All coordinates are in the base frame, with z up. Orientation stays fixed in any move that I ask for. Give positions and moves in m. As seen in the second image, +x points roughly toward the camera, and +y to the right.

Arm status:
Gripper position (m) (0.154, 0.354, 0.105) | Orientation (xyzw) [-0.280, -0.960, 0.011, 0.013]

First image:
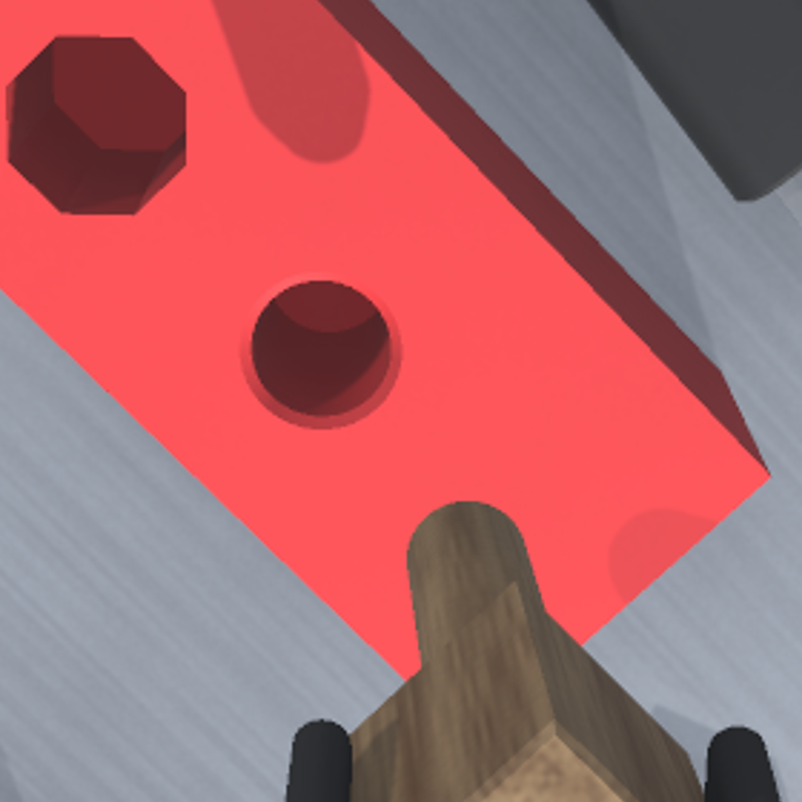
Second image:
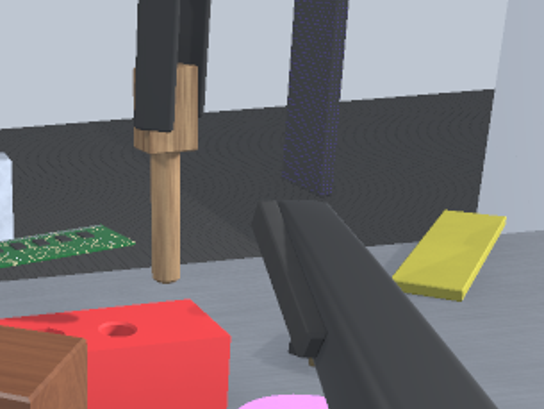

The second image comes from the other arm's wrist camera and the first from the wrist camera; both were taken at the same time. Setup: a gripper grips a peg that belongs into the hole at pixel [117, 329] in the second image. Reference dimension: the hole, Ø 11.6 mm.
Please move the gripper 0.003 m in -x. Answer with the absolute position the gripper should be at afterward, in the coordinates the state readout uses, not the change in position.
(0.151, 0.354, 0.105)
